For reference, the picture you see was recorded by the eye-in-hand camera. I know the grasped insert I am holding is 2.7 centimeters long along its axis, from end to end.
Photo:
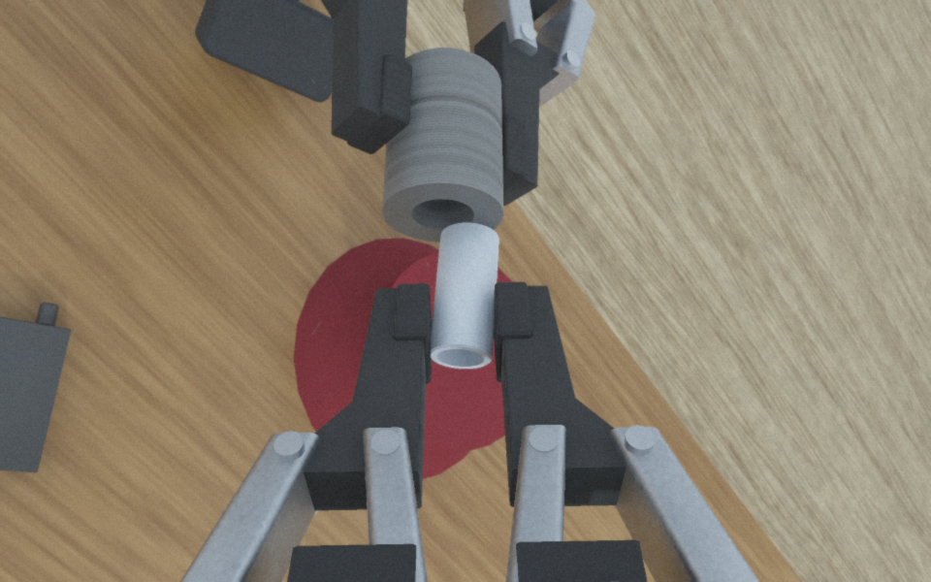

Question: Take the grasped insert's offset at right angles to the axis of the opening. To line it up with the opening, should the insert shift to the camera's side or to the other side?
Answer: the camera's side
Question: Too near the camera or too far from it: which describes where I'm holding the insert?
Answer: Too far from it.
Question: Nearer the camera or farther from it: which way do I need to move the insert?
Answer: Nearer the camera.
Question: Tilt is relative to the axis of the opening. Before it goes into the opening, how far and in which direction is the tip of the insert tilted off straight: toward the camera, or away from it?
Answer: 4° away from the camera
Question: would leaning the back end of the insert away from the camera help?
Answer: yes
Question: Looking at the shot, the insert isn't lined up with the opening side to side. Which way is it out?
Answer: Right
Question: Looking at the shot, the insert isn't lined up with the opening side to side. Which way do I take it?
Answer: Left
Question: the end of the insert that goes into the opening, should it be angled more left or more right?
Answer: left
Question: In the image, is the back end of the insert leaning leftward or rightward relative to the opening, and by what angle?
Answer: Leftward, 4°
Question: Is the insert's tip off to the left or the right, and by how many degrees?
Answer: The right, 4°
